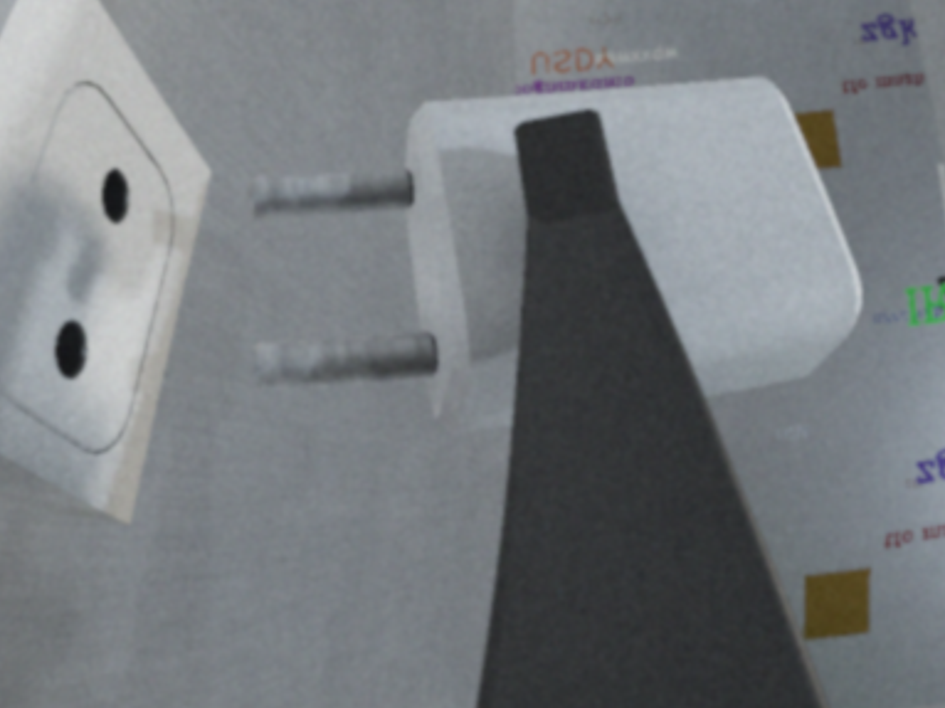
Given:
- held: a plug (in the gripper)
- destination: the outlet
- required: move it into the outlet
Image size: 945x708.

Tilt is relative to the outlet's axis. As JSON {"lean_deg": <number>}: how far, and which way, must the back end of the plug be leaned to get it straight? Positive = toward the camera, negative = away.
{"lean_deg": 19.4}
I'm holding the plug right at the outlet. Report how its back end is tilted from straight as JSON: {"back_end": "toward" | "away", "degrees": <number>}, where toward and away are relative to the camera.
{"back_end": "away", "degrees": 19.4}
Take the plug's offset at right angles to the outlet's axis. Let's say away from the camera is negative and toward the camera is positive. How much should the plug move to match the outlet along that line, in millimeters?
-0.9 mm
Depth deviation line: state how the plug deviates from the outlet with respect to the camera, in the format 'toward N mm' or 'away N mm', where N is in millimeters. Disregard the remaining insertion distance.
toward 0.9 mm
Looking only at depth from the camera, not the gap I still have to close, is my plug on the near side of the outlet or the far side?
It's on the near side.
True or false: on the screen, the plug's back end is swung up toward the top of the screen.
True
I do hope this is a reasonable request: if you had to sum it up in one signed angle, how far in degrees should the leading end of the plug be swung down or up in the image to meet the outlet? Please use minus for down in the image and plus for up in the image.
+3.1°
